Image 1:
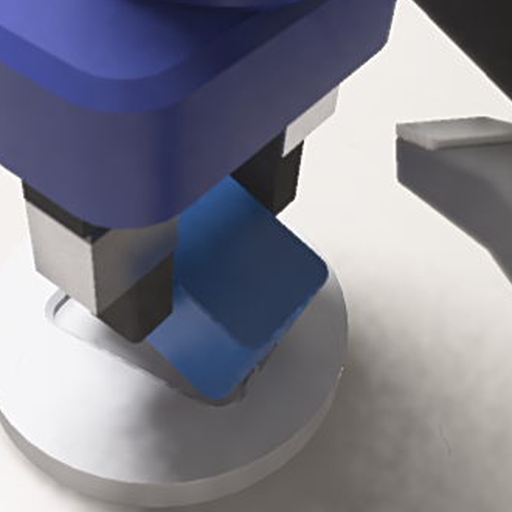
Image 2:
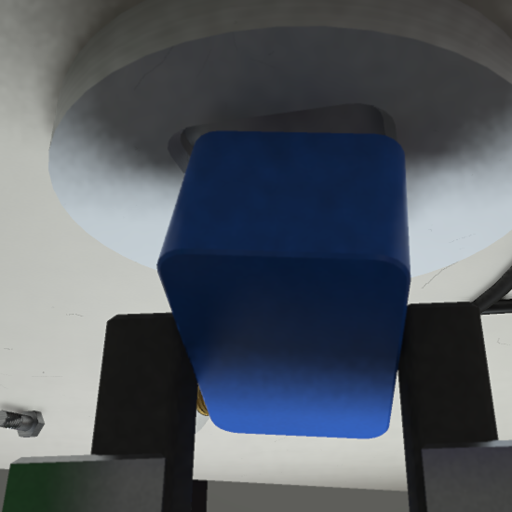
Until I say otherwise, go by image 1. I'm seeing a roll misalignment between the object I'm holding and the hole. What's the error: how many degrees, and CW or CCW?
8.9° CW

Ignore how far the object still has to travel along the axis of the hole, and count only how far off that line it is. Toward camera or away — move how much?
1.6 mm away from the camera.

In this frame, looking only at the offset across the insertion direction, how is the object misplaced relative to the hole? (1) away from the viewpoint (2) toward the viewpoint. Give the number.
2

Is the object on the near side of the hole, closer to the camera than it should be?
Yes

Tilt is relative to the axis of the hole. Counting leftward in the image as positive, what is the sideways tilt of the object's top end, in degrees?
-15.8°

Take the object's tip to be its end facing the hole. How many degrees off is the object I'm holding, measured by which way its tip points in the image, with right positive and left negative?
-15.8°

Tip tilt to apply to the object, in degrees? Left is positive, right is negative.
-15.8°

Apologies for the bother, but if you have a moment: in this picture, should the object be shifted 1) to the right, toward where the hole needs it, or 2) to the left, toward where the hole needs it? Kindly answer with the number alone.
2

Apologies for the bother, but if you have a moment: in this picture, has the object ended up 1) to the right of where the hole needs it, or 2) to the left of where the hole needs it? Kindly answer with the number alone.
1

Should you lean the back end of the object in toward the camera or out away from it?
away

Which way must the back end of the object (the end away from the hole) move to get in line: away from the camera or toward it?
Away from the camera
